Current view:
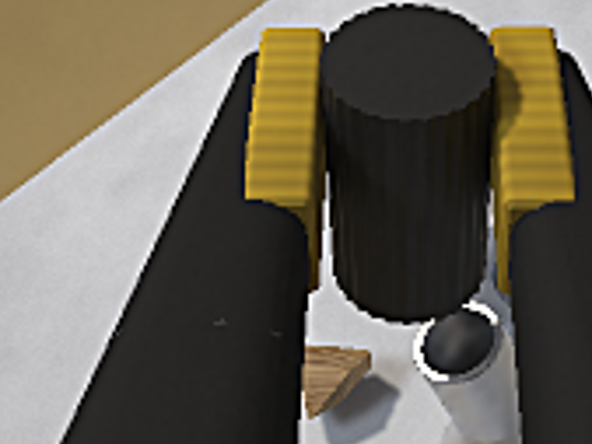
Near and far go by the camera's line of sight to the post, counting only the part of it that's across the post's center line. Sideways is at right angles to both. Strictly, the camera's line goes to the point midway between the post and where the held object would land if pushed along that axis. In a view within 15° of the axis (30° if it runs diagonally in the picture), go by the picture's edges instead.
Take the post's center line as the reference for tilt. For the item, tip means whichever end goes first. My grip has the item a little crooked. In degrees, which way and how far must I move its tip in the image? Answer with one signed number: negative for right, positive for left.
-20°
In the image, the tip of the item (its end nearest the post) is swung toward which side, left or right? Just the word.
left
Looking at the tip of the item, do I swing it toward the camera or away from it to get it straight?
Toward
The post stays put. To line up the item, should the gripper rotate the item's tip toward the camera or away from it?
Rotate the tip 8° toward the camera.
